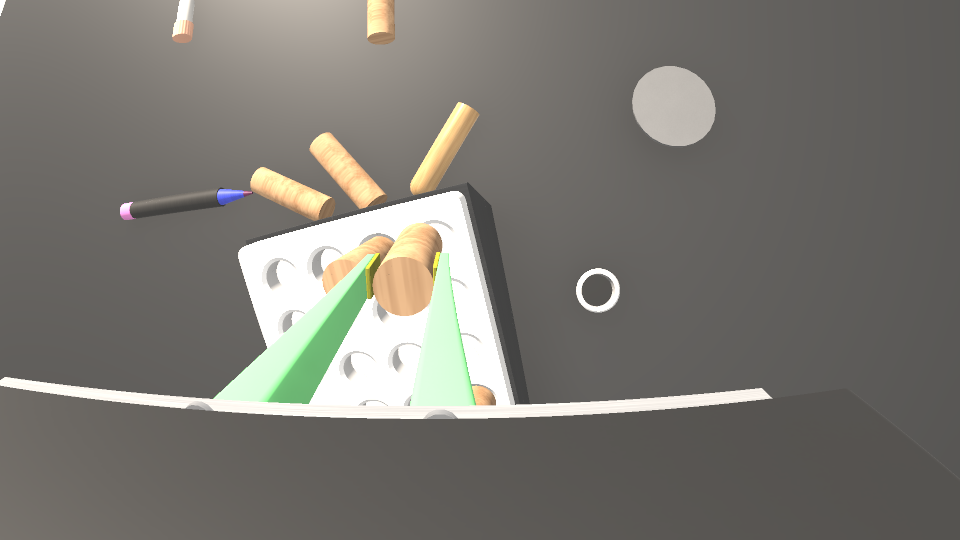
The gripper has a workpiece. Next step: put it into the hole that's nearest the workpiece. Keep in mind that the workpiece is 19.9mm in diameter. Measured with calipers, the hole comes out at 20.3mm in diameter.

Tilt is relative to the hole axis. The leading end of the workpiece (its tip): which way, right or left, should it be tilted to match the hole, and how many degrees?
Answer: Right, 8°

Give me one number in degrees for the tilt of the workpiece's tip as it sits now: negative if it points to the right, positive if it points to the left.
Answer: +8°

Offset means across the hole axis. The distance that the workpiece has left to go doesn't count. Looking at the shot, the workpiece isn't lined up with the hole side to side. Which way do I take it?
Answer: Right

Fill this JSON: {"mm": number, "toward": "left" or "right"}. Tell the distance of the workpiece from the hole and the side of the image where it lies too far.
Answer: {"mm": 1.4, "toward": "left"}

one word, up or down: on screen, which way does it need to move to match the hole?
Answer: down

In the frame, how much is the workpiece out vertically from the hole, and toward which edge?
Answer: 4.8 mm, toward the top edge
